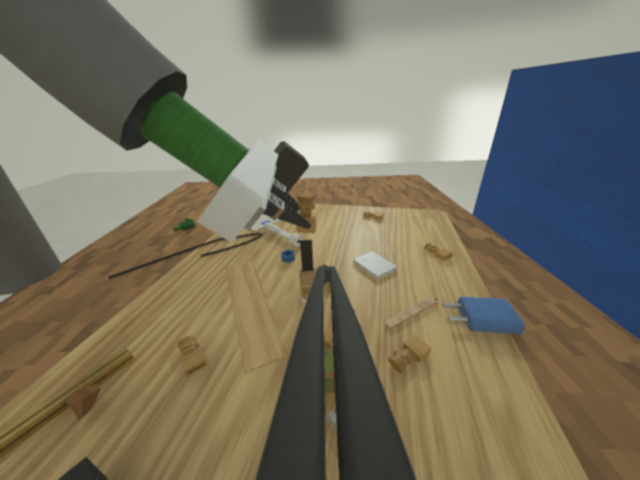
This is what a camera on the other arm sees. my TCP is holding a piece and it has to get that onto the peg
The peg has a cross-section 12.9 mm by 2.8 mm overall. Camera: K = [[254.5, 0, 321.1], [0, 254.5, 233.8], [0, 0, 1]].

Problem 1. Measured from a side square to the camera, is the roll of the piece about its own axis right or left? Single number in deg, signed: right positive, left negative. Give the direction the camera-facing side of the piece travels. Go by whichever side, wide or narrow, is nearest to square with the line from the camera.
-14.6
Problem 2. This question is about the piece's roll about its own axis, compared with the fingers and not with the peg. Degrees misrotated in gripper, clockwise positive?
+16.0°
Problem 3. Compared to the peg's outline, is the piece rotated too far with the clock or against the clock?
with
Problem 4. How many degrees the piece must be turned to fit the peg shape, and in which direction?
16.0° counterclockwise
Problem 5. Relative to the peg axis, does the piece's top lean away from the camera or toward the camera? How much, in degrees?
Away, 3.0°
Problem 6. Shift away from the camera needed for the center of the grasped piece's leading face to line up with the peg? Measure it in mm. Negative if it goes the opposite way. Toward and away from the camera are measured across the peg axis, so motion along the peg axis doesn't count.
0.2
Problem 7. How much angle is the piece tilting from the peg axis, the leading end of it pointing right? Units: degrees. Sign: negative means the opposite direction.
-1.1
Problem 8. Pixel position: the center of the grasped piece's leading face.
[306, 231]
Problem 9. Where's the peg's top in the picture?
[305, 240]
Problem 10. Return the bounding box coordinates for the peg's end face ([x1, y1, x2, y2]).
[299, 239, 312, 241]
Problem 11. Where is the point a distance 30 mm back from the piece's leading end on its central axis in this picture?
[305, 202]
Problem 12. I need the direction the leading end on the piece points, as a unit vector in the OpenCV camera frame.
[0.01, 0.91, 0.42]
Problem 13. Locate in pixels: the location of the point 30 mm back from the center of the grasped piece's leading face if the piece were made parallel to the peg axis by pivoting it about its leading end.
[304, 202]
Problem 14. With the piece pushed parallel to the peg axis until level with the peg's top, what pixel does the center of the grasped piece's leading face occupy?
[307, 240]
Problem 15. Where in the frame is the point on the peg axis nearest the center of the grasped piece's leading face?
[305, 231]
